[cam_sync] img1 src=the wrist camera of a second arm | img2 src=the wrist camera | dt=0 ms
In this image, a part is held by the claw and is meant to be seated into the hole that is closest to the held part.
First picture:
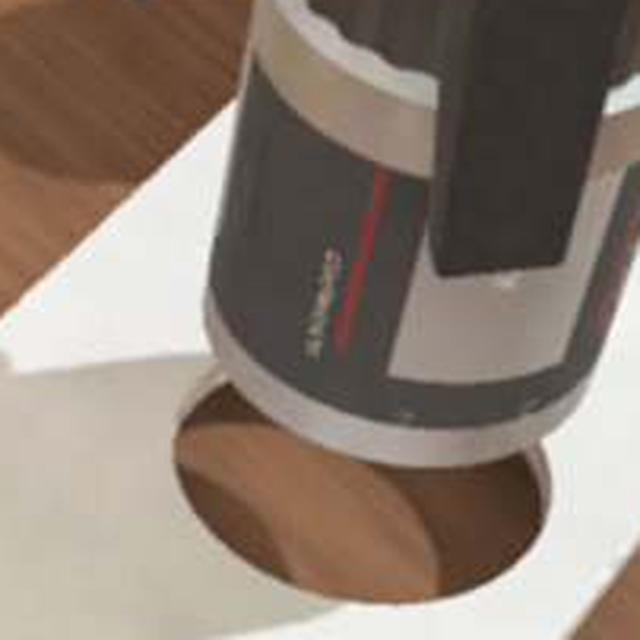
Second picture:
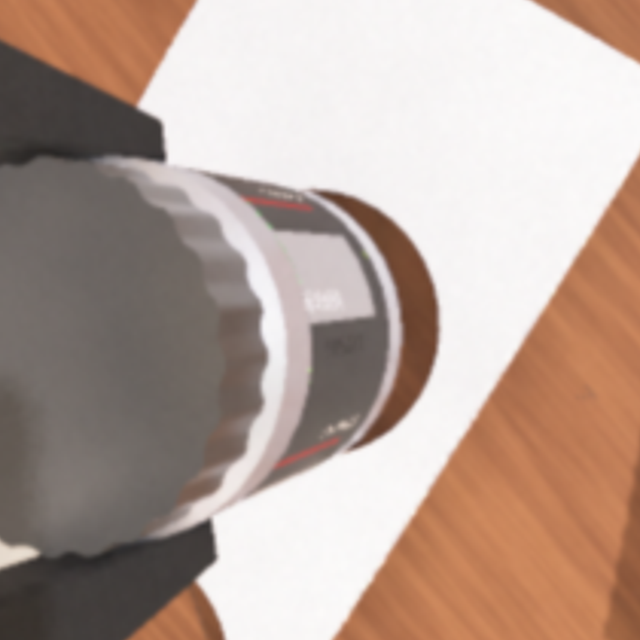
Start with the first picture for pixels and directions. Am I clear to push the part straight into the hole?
Yes. It's lined up and straight, so slide it straight in.
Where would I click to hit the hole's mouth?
(361, 460)
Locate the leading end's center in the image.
(395, 335)
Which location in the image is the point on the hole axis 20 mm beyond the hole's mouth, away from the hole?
(392, 342)
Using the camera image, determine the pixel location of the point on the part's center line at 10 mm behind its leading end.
(411, 271)
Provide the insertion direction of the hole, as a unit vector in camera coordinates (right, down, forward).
[-0.05, 0.64, 0.76]
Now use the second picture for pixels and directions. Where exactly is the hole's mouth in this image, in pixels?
(309, 323)
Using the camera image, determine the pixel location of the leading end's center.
(262, 330)
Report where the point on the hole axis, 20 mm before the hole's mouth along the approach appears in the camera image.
(265, 329)
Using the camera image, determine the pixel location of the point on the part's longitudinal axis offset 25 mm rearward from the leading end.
(194, 339)
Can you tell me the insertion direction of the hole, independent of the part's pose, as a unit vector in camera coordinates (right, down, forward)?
[0.24, -0.05, 0.97]
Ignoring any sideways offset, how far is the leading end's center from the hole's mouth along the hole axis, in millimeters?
21.2 mm
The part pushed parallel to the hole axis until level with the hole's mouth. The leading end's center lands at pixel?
(309, 324)
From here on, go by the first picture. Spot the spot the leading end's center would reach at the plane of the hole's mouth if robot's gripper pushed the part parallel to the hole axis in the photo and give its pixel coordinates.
(362, 462)
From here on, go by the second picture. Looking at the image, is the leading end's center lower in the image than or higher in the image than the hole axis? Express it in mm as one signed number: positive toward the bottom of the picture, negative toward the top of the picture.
0.2
